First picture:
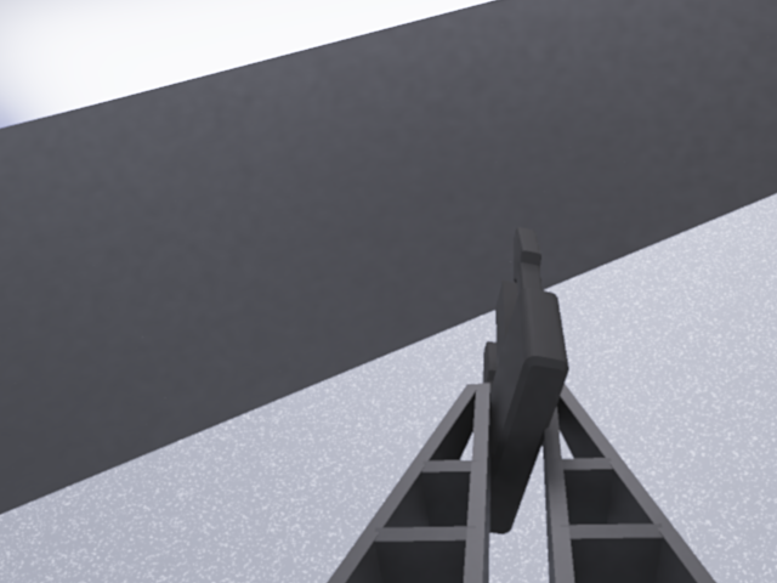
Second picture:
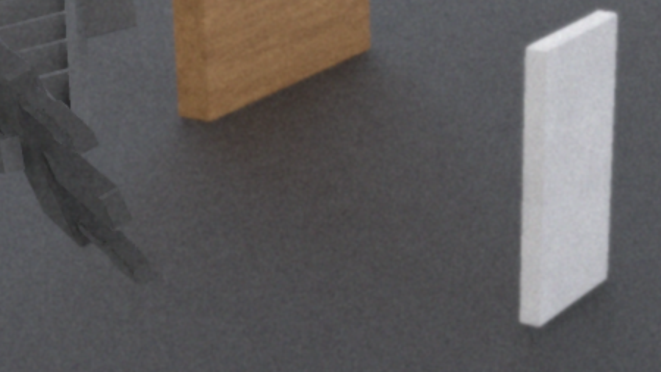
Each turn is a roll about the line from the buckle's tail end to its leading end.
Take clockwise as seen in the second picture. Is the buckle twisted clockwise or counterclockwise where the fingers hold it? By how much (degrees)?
counterclockwise, 15 degrees

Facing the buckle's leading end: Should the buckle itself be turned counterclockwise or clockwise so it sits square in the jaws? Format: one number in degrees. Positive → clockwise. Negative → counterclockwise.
15

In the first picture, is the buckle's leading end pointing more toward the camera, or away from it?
away

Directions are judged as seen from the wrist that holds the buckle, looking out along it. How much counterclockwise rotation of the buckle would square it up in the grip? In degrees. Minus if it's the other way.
15
